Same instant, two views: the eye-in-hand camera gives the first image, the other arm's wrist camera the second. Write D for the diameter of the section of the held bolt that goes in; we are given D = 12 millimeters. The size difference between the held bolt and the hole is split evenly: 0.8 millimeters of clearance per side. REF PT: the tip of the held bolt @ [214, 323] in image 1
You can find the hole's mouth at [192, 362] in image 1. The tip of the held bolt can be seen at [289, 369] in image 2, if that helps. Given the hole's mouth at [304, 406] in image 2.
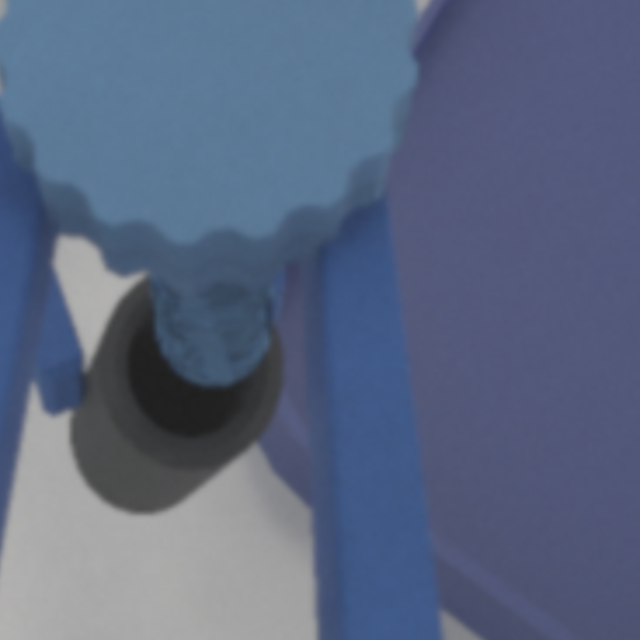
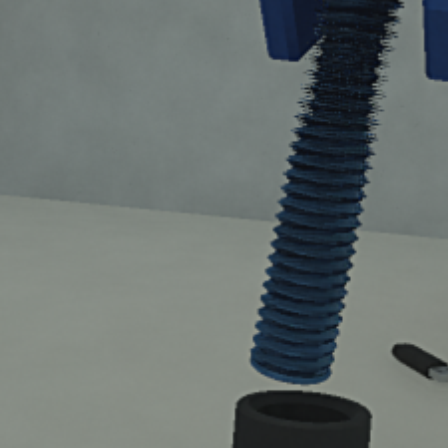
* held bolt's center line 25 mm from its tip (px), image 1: [212, 242]
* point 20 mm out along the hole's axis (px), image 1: [219, 325]
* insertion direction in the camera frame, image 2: [-0.08, 1.00, 0.02]
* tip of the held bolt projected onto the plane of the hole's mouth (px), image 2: [286, 408]
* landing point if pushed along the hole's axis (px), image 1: [207, 334]
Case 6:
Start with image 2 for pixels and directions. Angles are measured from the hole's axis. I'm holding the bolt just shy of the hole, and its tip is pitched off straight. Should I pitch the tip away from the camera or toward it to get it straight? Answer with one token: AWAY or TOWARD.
TOWARD
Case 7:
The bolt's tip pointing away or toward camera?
away
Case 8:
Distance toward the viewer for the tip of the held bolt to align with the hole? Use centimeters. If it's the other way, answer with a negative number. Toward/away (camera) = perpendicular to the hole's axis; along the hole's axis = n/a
-0.2
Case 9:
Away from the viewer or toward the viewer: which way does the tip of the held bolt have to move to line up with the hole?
away
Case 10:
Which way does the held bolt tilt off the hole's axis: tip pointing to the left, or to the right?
left
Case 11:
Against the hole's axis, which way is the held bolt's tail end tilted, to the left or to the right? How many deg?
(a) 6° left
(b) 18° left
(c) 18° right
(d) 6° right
d
